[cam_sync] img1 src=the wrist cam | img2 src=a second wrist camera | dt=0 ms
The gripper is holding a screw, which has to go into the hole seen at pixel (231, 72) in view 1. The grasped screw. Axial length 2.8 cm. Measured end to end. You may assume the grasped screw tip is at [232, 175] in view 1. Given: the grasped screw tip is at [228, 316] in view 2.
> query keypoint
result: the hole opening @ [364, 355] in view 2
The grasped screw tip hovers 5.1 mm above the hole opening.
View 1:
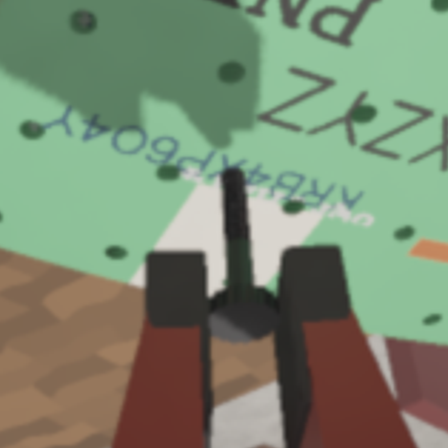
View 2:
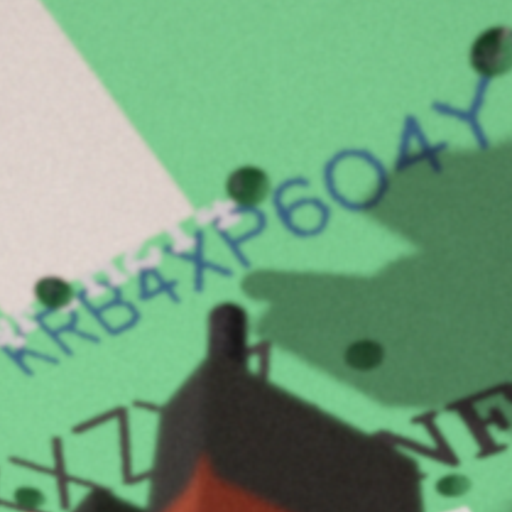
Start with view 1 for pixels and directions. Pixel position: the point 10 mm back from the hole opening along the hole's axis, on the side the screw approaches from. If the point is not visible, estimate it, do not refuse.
[235, 118]
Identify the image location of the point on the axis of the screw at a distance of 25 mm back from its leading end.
[242, 303]
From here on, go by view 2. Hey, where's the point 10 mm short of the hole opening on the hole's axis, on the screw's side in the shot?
[369, 423]
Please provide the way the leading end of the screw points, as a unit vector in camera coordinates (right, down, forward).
[0.04, -0.73, 0.68]
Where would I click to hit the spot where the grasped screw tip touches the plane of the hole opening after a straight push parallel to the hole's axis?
[230, 284]
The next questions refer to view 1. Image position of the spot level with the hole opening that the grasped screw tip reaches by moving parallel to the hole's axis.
[230, 151]
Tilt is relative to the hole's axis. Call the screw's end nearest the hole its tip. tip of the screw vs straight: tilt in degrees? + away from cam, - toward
+3°
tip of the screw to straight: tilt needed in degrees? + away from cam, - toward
-3°
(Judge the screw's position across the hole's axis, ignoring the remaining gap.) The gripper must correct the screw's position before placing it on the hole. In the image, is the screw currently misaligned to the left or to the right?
To the left
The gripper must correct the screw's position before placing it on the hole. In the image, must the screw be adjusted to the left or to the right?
To the right
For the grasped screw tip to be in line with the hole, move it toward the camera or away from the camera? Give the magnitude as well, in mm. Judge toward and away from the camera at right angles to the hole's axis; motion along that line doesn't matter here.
Toward, 16.2 mm
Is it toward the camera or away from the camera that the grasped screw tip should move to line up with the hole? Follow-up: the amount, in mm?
Toward, 16.2 mm
